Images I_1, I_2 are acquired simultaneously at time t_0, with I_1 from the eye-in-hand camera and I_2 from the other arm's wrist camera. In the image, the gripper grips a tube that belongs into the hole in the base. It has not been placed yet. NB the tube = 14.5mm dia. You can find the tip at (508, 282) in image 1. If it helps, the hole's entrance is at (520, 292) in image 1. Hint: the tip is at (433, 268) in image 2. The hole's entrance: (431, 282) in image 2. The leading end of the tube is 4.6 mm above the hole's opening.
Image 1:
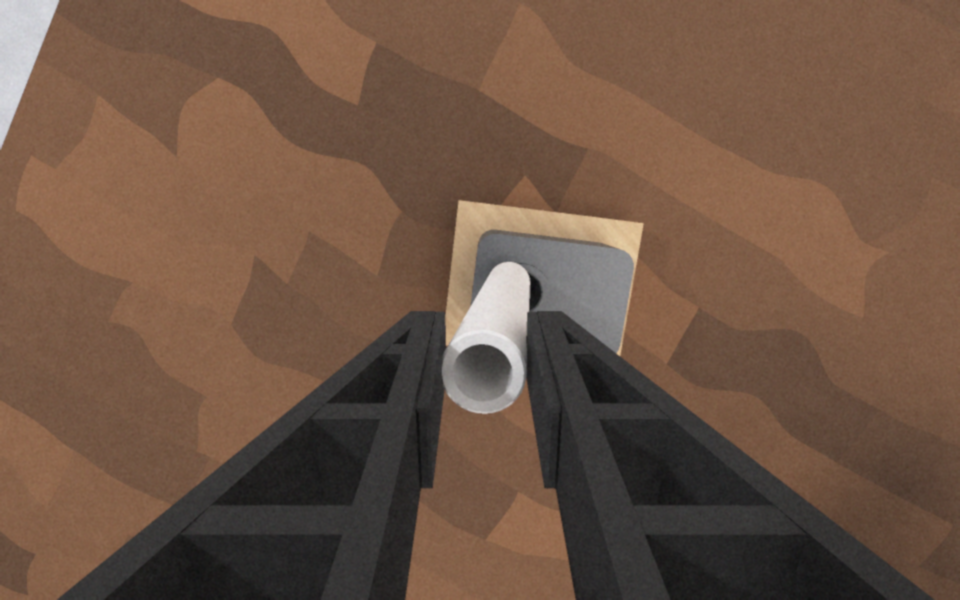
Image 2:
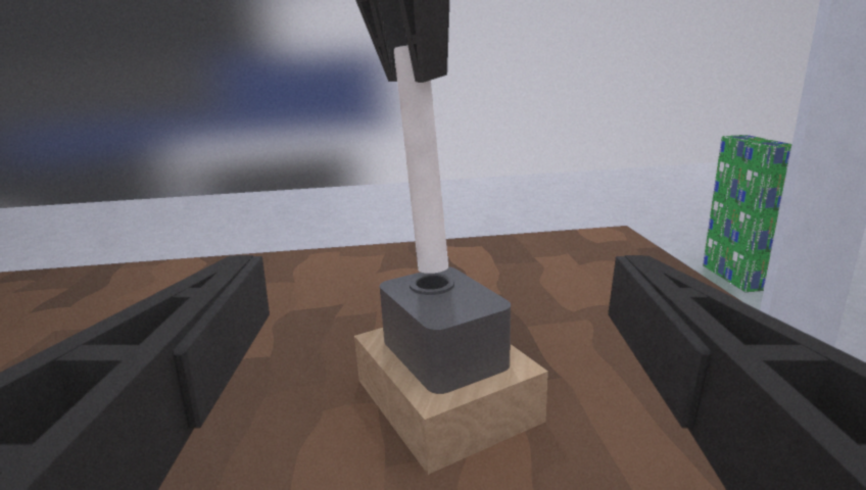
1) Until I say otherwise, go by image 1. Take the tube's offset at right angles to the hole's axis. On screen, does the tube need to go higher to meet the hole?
No
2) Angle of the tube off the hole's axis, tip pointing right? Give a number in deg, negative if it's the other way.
6
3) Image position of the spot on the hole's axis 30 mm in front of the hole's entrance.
(528, 309)
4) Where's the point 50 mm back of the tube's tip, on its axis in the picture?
(500, 311)
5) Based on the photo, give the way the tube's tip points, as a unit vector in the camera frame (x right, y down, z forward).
[0.10, -0.18, 0.98]
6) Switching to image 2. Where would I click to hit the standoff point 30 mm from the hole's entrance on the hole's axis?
(429, 221)
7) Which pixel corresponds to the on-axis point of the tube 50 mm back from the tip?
(422, 163)
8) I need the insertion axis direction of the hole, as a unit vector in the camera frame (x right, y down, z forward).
[0.04, 0.94, 0.34]
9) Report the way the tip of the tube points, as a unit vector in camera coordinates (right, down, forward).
[0.10, 0.96, 0.27]
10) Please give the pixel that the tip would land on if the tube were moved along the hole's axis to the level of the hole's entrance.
(433, 276)
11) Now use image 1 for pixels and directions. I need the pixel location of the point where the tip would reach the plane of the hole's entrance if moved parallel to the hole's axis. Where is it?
(508, 280)
